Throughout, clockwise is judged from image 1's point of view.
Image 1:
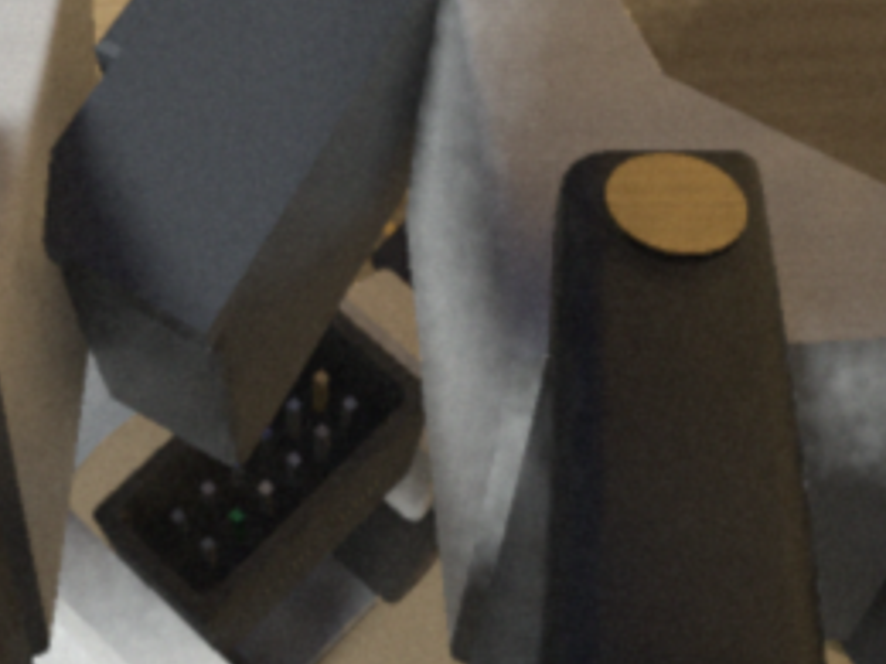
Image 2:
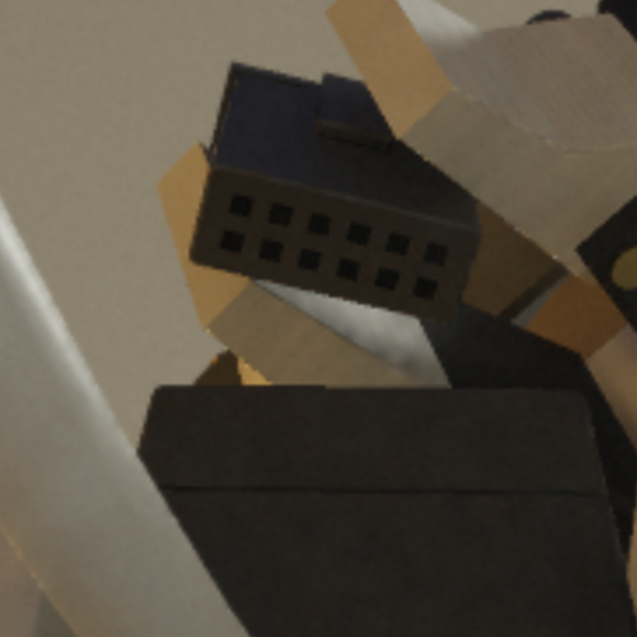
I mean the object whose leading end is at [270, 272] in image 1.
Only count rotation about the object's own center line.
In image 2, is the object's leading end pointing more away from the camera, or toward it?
toward
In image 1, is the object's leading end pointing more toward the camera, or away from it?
away
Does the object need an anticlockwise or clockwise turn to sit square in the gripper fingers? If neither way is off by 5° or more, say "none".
anticlockwise
